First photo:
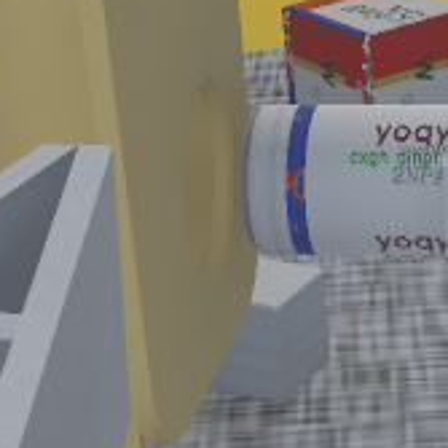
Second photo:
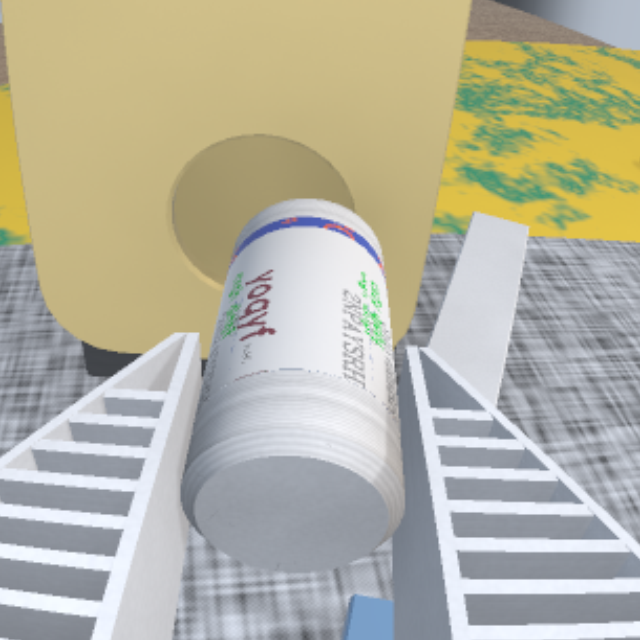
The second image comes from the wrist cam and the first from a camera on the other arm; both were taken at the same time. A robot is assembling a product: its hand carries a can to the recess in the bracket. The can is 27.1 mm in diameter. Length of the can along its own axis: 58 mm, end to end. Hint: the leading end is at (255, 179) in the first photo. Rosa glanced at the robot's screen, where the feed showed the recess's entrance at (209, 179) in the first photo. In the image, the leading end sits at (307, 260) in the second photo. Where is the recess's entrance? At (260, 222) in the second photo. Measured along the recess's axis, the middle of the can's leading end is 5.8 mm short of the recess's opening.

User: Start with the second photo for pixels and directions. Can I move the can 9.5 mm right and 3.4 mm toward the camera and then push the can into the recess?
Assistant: Not yet. That move goes the wrong way. Move the can 9.5 mm left and 3.4 mm toward the camera. Then push it straight in.
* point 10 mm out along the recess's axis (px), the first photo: (265, 179)
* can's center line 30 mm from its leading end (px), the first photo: (419, 181)
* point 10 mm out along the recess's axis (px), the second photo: (255, 249)
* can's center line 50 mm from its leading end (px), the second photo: (294, 468)
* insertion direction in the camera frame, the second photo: [0.05, -0.68, 0.74]
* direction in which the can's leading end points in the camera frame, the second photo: [0.05, -0.68, 0.73]
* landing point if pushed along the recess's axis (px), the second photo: (308, 244)
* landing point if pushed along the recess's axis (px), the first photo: (224, 179)
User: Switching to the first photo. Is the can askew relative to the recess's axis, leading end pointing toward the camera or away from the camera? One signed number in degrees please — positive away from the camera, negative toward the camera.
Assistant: 0
